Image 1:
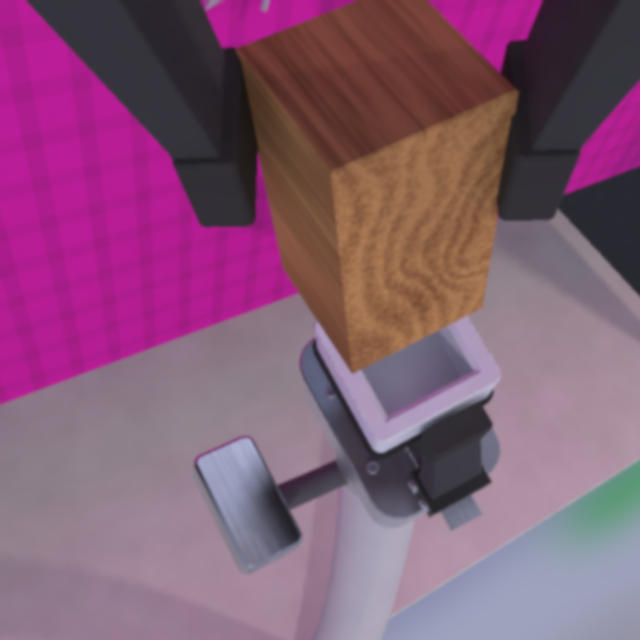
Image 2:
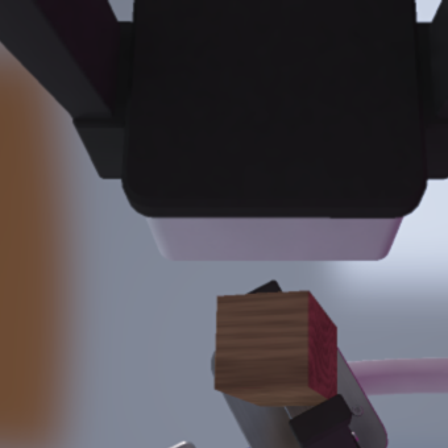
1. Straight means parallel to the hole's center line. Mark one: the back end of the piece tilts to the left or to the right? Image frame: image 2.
right
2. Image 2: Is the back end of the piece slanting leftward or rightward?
It slants rightward.
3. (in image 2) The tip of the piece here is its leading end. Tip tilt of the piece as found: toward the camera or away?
As found, the tip is tilted 4.2° toward the camera.
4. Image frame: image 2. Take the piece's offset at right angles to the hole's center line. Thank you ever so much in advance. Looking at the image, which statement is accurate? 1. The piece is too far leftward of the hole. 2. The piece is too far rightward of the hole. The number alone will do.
1
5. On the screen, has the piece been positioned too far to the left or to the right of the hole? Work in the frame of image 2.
It has been positioned too far to the left.
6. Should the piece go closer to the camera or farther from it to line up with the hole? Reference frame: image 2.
Farther
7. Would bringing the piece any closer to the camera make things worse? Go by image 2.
Yes
